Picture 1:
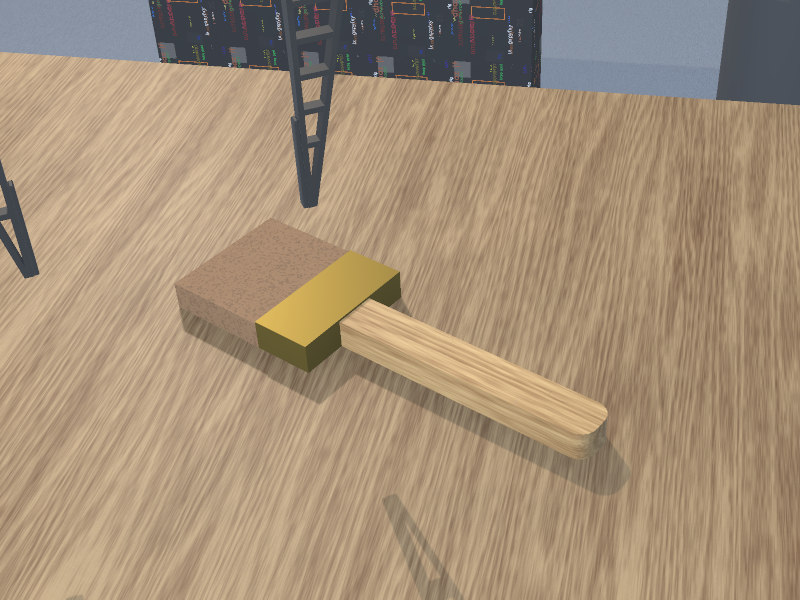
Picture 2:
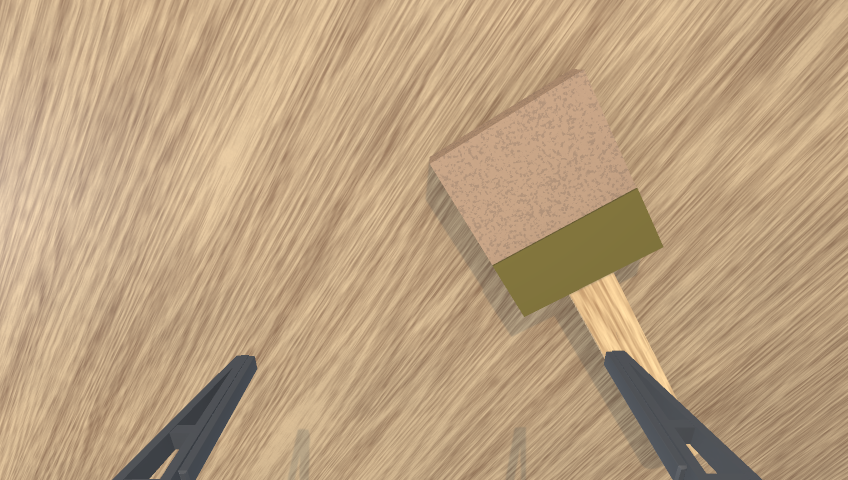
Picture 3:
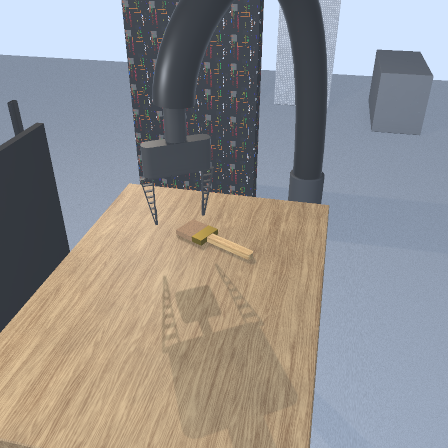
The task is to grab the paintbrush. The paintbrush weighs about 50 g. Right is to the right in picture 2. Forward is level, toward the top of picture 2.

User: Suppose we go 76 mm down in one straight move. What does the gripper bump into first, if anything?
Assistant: The paintbrush
